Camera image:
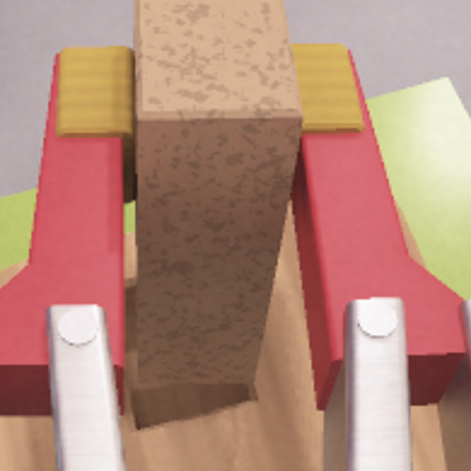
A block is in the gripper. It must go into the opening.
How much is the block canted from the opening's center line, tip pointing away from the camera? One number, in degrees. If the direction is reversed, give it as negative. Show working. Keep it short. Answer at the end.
If it were straight, the block would be seen about 29° from end-on
It's seen about 31° from end-on
Its rear end leans 31 - 29 = 2° away from the camera, so its tip points towards the camera
Answer: -2
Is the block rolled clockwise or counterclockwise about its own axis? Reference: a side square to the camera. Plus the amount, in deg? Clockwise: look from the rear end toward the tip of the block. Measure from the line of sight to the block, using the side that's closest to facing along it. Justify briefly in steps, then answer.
Across its tip, its midline runs from [140, 316] to [243, 314]
Square to the camera, that would run from [141, 311] to [244, 319]
So it's rolled about 6° counterclockwise
Answer: 6° counterclockwise
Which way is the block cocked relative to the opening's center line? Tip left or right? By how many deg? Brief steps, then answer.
Tip at [192, 315]
50 mm back along its center line: [206, 129]
If it were straight, that would be at [154, 146]
The difference has a component of 55.2 px right
At about 7.12 px/mm, that's 55.2 / 7.12 = 7.8 mm
Its rear end leans asin(7.8 / 50) = 9° that way, so its tip points left
Answer: 9° left
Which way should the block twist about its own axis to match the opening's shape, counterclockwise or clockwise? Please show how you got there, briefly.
Across its tip, its midline runs from [140, 316] to [243, 314]
Matched to the opening, that would run from [141, 324] to [242, 305]
So it's rolled about 11° clockwise
Answer: Counterclockwise
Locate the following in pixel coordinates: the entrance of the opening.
[175, 342]
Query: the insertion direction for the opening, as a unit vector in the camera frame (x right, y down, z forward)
[0.19, 0.63, 0.75]
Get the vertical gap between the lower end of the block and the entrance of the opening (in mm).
8.4
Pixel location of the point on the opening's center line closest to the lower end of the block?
[169, 321]
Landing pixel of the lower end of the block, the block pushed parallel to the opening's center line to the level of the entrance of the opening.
[197, 336]
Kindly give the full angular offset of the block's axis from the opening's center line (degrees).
9
